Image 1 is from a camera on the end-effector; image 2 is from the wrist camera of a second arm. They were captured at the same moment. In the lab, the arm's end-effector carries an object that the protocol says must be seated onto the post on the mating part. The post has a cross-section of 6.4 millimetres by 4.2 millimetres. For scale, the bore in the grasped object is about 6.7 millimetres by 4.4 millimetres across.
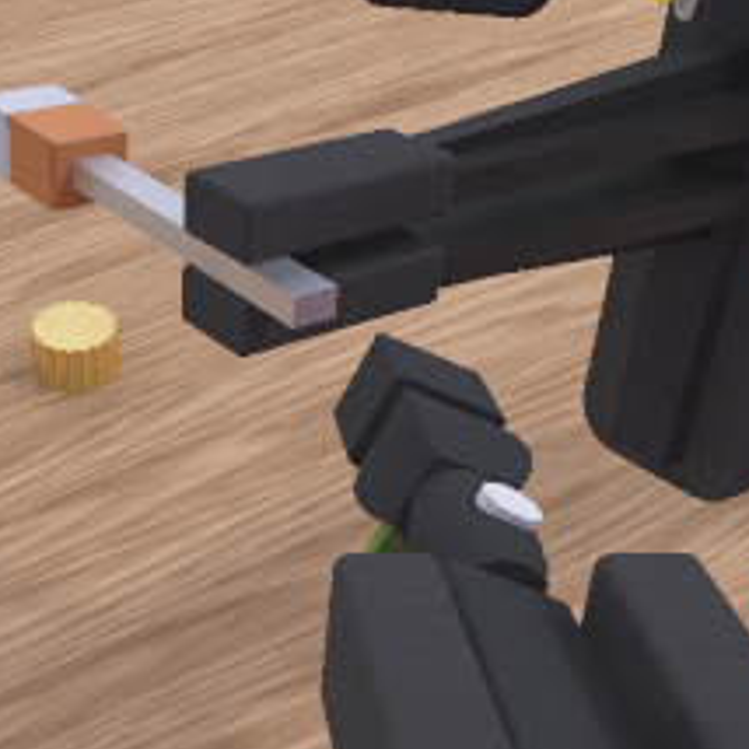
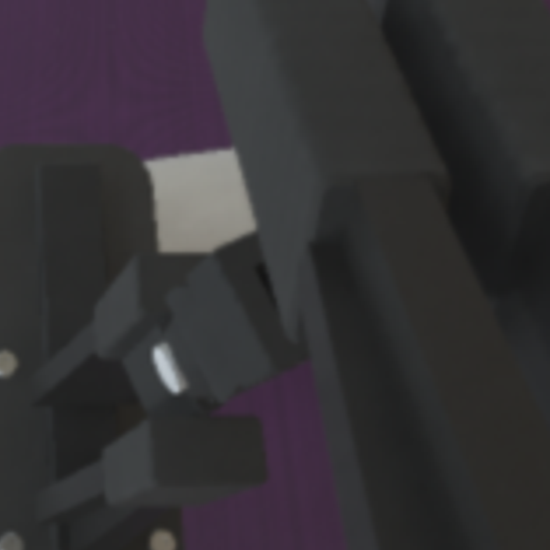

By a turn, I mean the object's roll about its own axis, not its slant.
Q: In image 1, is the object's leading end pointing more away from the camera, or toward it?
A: away
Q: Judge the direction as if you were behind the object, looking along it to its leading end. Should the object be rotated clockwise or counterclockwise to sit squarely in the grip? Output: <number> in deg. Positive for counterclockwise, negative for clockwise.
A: 23
